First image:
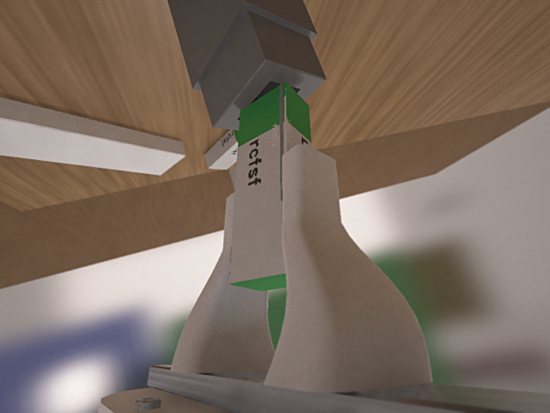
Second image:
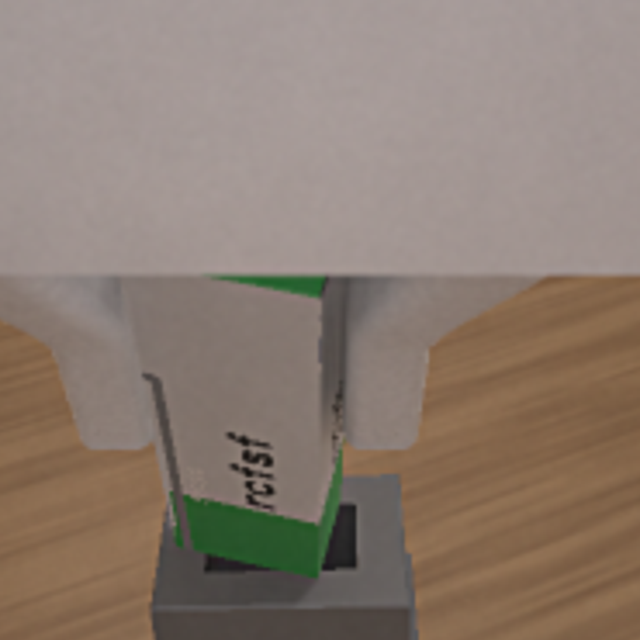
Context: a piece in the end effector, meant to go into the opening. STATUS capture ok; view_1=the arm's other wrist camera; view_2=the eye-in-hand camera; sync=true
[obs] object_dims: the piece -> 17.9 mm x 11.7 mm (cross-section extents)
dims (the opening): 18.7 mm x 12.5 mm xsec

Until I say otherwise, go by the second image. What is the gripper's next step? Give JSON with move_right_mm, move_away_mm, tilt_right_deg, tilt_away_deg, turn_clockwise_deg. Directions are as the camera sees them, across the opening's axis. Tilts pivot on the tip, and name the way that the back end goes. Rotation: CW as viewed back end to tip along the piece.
{"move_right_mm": 2.7, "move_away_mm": 0.5, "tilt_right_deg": 0, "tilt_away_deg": 21, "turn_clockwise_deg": -14}
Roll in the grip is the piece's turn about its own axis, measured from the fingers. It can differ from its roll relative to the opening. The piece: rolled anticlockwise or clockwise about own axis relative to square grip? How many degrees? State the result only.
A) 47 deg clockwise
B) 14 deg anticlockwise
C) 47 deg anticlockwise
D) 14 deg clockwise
D
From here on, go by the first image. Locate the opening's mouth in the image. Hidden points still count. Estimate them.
(268, 104)
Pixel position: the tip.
(274, 107)
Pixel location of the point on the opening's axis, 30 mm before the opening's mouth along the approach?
(298, 190)
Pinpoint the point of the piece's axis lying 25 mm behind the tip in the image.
(274, 177)
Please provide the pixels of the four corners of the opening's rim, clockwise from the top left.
(270, 81), (300, 89), (266, 123), (237, 119)
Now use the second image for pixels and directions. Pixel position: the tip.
(259, 522)
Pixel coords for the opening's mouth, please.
(282, 536)
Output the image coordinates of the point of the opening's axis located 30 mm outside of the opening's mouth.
(269, 333)
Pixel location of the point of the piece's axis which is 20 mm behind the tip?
(252, 436)
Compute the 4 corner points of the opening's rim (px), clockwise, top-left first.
(211, 505), (355, 502), (357, 569), (204, 572)
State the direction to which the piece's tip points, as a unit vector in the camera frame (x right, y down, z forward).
[0.00, 0.50, 0.87]
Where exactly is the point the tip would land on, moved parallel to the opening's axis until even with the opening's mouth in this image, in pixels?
(261, 540)
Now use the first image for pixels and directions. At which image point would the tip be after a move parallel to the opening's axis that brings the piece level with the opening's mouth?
(271, 99)
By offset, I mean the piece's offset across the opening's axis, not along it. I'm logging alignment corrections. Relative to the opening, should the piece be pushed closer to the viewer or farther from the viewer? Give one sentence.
It should be pushed farther from the viewer.
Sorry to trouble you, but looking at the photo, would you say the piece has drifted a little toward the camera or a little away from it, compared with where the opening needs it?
toward
